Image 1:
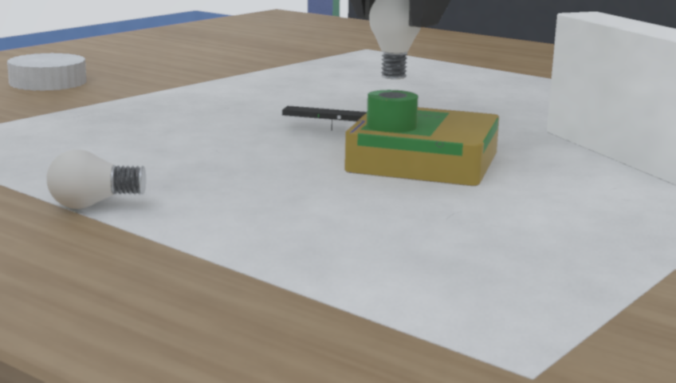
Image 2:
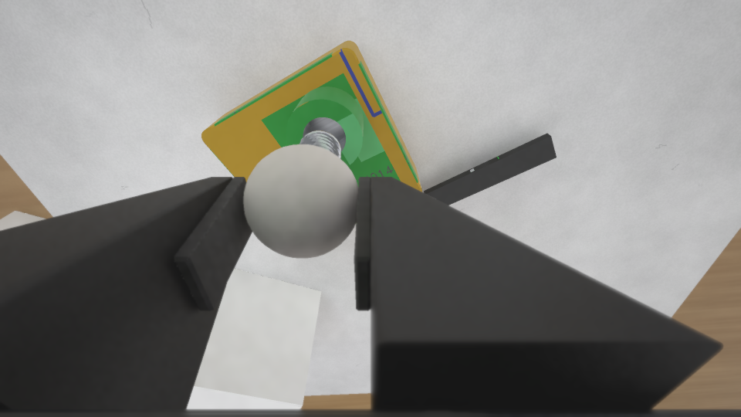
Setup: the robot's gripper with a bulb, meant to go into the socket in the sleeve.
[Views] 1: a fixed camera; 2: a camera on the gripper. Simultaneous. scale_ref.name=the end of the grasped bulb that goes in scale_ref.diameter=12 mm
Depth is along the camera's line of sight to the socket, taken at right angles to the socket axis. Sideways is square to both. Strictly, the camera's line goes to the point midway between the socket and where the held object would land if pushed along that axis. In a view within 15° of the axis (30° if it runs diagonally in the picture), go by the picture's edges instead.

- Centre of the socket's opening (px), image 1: (392, 95)
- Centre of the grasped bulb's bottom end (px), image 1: (393, 76)
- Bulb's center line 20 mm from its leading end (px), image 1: (395, 32)
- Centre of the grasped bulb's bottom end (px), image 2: (320, 149)
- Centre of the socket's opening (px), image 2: (324, 138)
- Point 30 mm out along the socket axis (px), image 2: (307, 190)
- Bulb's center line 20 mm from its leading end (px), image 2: (309, 186)
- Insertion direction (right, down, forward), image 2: [0.00, -0.57, 0.82]
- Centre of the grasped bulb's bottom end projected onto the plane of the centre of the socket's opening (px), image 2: (324, 138)
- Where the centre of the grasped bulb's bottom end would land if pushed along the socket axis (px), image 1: (392, 95)

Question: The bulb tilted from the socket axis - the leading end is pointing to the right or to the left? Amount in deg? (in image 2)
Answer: 0°

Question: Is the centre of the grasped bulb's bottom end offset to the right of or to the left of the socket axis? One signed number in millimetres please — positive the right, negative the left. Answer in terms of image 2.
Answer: 0.0
